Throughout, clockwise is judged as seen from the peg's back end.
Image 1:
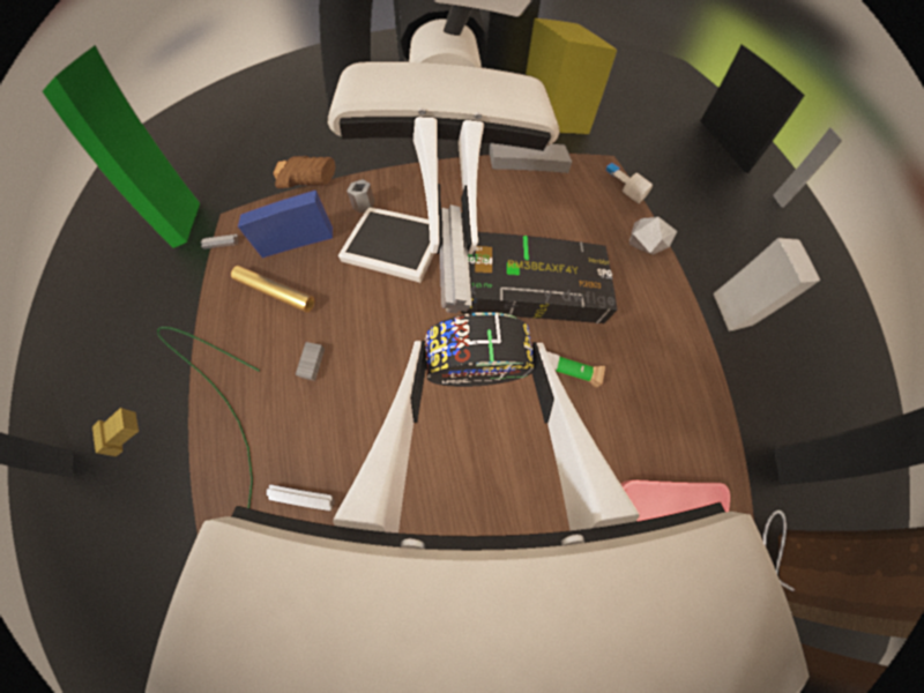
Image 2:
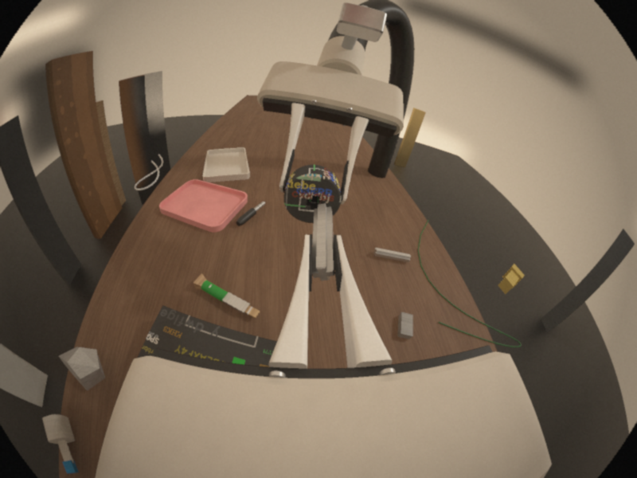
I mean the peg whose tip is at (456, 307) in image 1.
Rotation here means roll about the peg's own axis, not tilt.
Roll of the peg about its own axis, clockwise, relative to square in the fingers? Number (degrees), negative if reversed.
-13
